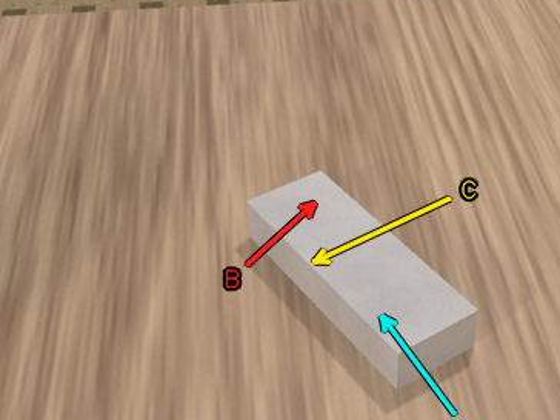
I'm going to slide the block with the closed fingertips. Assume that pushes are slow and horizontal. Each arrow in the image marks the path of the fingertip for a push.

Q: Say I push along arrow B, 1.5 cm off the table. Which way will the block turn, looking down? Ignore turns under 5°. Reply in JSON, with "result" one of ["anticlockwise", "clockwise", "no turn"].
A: {"result": "clockwise"}
